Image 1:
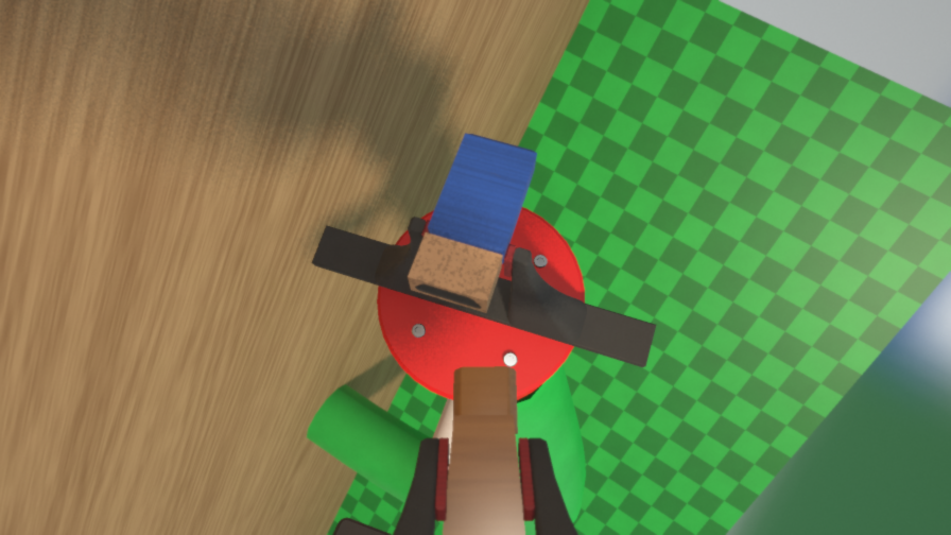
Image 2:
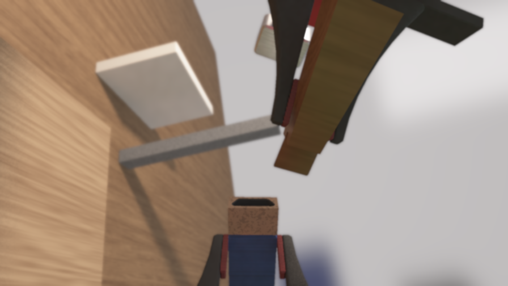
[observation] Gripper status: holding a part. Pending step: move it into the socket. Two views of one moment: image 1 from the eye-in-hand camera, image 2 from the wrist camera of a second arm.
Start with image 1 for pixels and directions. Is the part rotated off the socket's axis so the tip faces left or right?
Left

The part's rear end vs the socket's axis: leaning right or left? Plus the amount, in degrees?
Right, 18°

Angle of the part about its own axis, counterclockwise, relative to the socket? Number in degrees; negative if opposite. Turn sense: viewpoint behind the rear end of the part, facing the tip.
4

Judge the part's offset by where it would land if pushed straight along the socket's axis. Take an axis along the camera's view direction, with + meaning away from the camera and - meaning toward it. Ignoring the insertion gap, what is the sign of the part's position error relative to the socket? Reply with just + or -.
-
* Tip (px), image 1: (484, 368)
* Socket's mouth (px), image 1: (447, 295)
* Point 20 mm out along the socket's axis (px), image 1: (418, 375)
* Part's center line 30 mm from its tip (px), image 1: (485, 513)
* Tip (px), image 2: (289, 169)
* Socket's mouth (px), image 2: (253, 202)
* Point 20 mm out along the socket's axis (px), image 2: (254, 154)
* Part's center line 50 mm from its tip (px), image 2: (346, 37)
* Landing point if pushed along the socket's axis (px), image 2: (287, 202)
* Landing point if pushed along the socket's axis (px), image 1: (502, 311)
